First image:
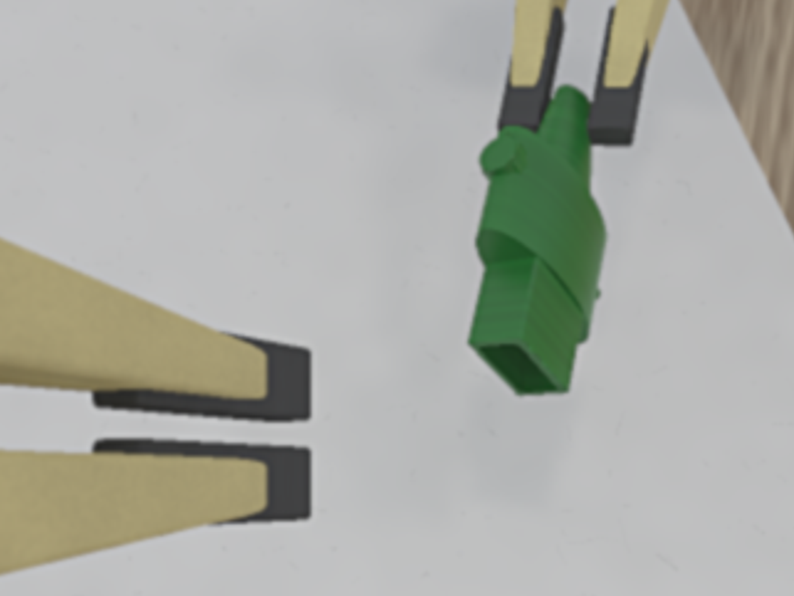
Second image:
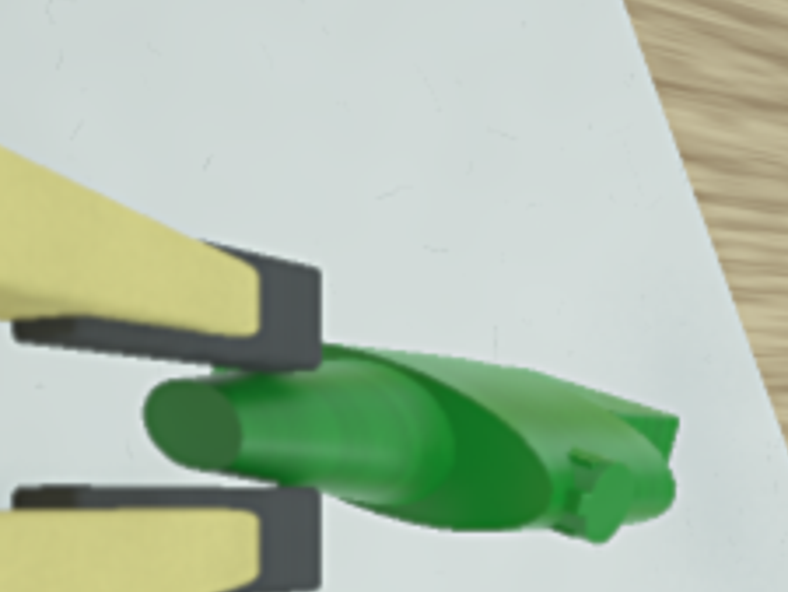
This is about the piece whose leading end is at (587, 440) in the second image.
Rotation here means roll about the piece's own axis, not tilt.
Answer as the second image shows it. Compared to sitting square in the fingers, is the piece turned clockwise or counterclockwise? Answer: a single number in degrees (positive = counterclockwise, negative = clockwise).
-18
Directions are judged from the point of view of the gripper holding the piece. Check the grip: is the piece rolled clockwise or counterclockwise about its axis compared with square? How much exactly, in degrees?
Clockwise, 18 degrees
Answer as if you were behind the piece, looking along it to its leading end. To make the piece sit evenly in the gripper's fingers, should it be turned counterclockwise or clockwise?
Counterclockwise
